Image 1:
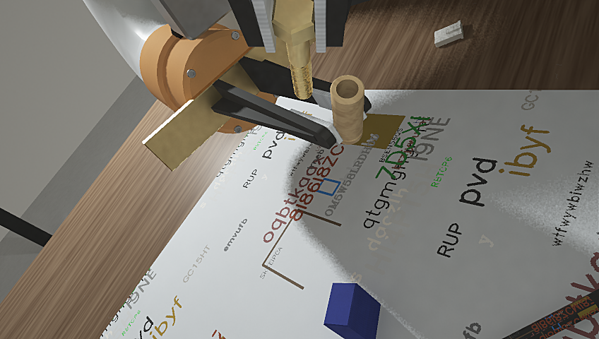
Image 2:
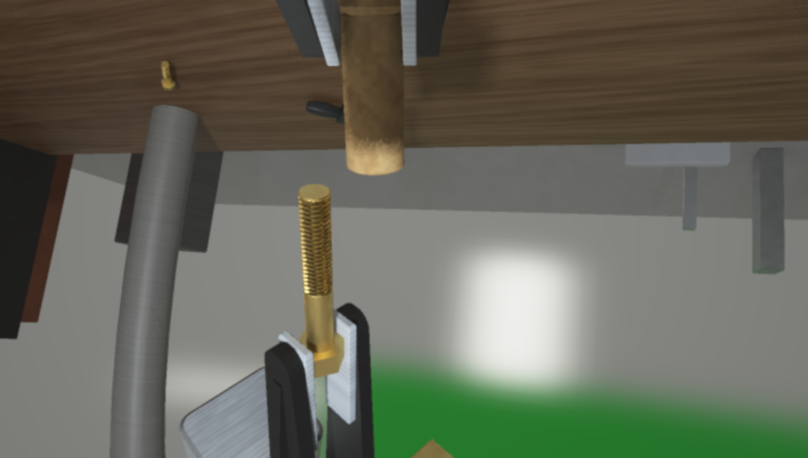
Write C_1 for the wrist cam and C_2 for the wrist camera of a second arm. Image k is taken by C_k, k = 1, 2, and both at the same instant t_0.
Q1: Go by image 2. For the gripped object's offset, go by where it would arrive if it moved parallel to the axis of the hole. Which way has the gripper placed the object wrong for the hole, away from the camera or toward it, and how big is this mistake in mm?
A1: Toward the camera, 7.7 mm.

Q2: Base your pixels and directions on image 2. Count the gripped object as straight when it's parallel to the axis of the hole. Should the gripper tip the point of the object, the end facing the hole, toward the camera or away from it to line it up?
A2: Away from it

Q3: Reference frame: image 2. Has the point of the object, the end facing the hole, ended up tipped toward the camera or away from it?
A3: Toward the camera

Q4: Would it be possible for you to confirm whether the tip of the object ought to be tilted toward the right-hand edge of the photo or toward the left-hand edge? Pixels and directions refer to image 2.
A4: It ought to be tilted toward the left-hand edge.

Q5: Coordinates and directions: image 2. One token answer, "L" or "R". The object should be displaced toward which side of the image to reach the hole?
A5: R

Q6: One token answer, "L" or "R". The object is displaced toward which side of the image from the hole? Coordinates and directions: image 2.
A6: L
